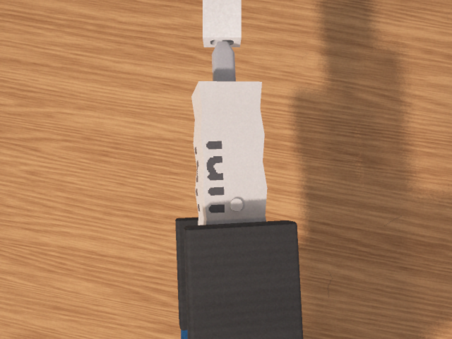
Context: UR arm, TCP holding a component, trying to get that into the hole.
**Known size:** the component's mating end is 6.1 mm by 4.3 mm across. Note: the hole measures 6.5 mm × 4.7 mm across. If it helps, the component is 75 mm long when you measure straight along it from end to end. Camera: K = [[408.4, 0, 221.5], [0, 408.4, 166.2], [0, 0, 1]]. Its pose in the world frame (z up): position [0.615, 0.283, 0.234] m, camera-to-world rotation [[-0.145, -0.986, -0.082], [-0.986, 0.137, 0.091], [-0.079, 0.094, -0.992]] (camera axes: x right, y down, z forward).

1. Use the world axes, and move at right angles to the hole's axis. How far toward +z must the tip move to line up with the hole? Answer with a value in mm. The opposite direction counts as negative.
-0.6

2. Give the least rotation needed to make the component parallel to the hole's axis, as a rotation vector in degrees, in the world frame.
[-1, -2, -3]

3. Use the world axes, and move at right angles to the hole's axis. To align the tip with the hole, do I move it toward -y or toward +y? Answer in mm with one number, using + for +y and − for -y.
0.2

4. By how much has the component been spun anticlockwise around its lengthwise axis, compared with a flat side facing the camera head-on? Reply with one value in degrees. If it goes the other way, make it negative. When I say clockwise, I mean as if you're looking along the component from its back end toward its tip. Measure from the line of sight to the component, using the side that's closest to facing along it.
-11.7

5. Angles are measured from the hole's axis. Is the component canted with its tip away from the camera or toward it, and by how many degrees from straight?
Tip away from the camera, 2.4°

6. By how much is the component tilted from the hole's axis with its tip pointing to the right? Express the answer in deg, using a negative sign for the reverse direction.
-2.5

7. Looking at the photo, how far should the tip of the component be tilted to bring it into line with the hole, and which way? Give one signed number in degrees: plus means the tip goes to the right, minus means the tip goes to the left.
2.5°

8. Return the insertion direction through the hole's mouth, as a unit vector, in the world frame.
[0.98, -0.14, -0.11]
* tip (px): (222, 42)
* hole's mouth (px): (221, 42)
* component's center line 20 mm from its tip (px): (225, 114)
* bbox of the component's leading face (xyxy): [217, 41, 228, 44]
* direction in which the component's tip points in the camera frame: [-0.04, -1.00, 0.06]
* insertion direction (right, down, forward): [0.00, -1.00, 0.02]

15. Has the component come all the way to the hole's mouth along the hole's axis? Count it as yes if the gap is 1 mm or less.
yes
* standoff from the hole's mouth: 0.2 mm
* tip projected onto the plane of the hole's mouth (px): (222, 41)
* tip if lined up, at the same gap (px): (221, 43)
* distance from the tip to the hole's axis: 0.6 mm
